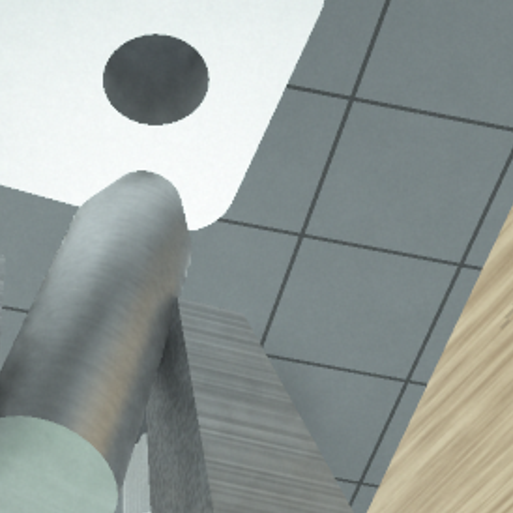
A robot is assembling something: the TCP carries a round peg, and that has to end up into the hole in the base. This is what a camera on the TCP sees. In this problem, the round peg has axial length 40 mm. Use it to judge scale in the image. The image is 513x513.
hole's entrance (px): [155, 80]
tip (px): [146, 202]
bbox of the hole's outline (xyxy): [102, 34, 209, 125]
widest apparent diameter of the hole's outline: 106 px
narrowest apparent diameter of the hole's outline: 91 px
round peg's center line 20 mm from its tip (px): [101, 317]
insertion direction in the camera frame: [0.06, -0.49, 0.87]
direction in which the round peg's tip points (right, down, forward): [0.27, -0.43, 0.86]
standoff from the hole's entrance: 24.1 mm
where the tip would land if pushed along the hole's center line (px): [146, 86]
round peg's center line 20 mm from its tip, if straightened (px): [146, 331]

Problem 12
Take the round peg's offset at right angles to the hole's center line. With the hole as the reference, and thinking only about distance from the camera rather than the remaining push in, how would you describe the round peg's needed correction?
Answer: Closer to the camera

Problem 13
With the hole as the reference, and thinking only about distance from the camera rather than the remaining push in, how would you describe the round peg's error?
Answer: Further from the camera than the target

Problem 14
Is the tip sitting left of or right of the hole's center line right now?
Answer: left

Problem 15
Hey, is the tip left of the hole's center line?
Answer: yes

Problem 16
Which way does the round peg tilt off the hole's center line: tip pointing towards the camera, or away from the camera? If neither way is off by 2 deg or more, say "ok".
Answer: away

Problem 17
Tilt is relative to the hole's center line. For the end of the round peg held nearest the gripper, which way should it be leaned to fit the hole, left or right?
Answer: right
